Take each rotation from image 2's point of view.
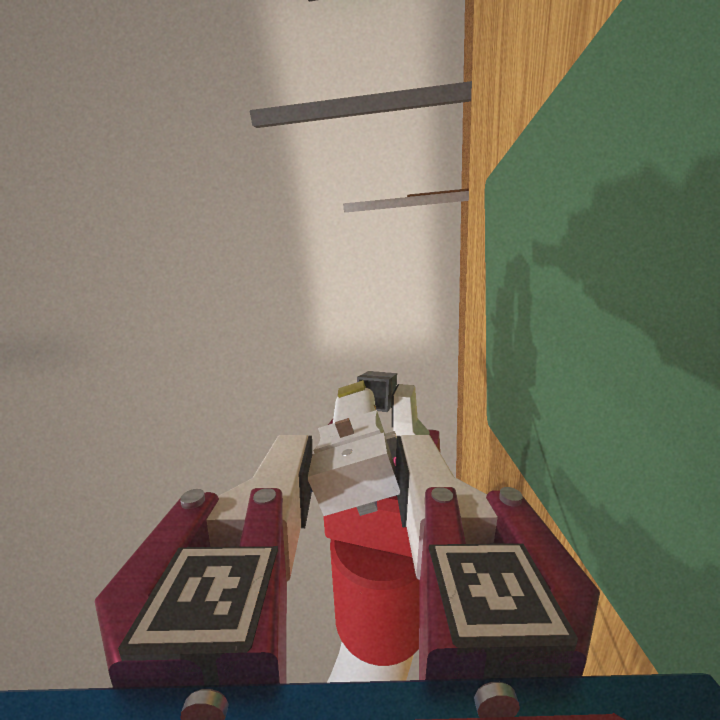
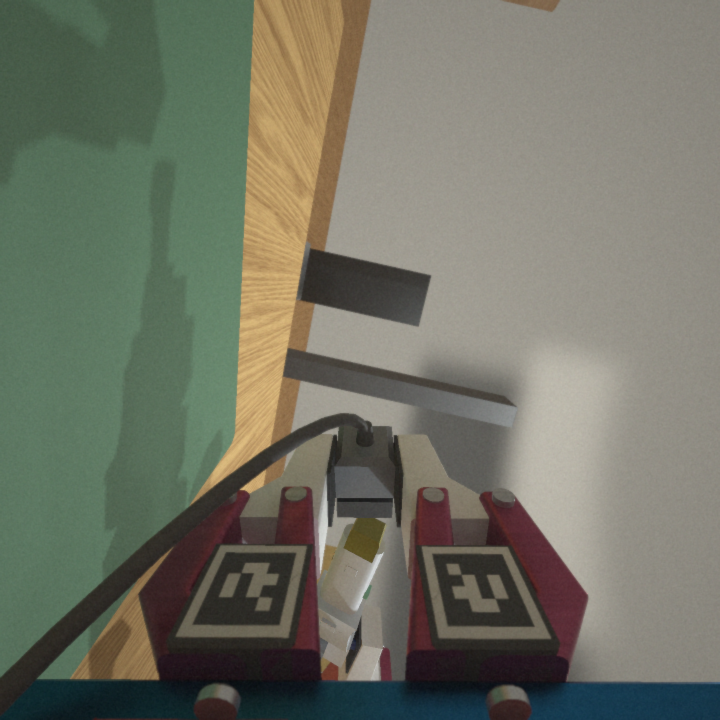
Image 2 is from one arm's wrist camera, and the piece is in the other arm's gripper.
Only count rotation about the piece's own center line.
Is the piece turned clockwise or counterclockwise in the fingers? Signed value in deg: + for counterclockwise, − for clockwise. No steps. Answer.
-19
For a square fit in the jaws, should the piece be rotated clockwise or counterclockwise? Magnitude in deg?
19° counterclockwise
